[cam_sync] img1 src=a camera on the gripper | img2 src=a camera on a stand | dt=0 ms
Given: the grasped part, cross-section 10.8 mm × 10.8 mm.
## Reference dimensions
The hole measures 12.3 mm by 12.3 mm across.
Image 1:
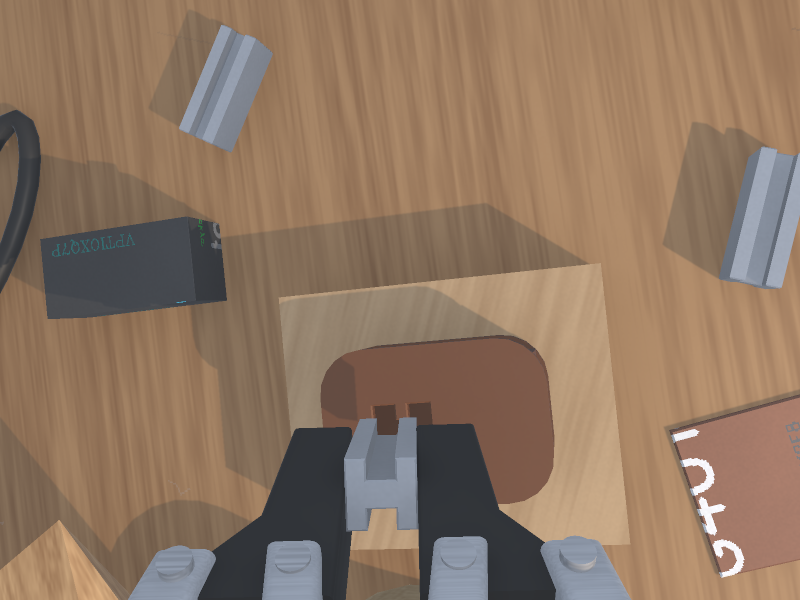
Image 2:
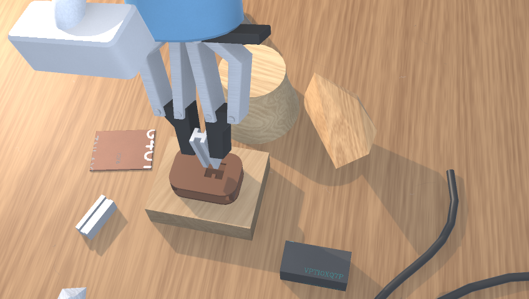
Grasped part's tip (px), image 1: [389, 445]
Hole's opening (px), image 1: [403, 434]
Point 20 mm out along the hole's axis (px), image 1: [377, 455]
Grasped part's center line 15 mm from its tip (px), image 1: [385, 467]
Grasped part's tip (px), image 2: [213, 161]
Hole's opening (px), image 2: [215, 170]
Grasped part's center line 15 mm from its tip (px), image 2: [206, 148]
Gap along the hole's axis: 11.5 mm
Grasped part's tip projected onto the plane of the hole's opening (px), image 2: [215, 170]
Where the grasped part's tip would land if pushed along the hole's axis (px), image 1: [402, 434]
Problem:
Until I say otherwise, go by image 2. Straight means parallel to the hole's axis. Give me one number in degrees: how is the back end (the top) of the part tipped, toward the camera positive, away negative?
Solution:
-8°
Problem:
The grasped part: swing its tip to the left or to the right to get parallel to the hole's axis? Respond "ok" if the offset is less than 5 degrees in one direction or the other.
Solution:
Left
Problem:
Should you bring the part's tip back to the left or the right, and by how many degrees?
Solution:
The left, 9°
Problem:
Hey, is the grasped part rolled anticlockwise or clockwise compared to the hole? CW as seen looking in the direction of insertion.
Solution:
Clockwise
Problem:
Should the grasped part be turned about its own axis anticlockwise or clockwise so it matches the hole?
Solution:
Anticlockwise
